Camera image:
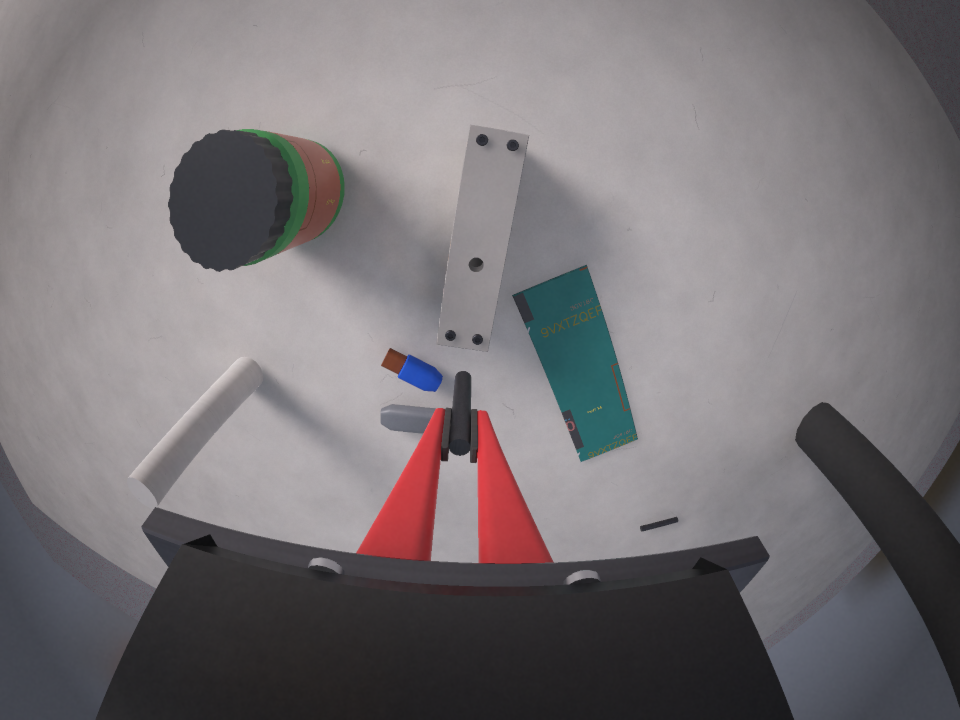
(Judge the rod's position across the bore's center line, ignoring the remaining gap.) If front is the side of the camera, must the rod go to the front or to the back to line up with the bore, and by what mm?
To the front, 26.8 mm.
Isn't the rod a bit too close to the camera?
No
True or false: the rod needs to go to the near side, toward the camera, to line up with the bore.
True
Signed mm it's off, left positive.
3.4 mm
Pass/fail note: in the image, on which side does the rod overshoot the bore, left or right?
Left
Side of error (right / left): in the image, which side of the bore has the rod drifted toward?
Left
